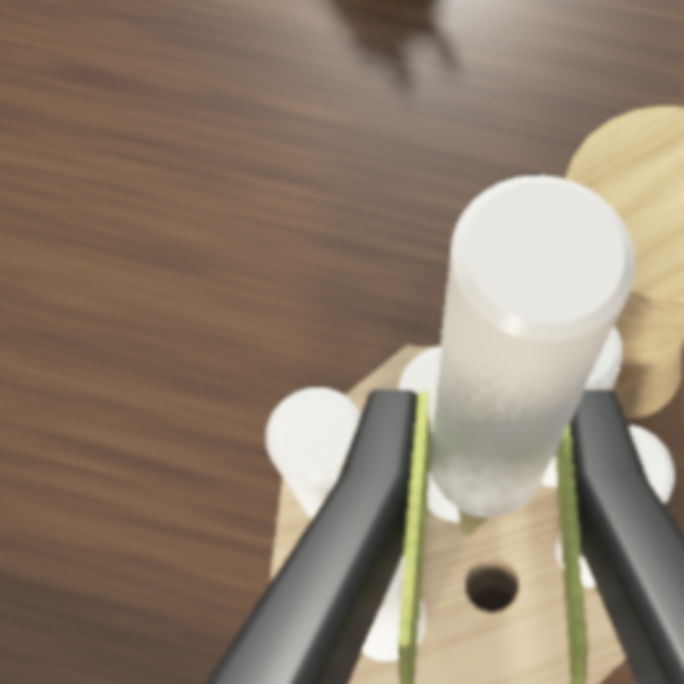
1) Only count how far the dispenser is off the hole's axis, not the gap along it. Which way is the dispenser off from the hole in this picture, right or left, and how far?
Left, 3.6 mm

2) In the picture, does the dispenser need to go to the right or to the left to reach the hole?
It needs to go to the right.

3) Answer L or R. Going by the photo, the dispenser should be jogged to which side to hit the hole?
R

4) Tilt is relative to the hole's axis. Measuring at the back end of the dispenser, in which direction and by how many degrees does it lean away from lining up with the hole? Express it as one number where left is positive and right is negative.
-5.0°

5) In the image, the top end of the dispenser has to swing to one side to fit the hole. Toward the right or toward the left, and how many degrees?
Toward the left, 5.0°

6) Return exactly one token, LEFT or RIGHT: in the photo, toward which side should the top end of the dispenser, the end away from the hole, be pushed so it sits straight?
LEFT
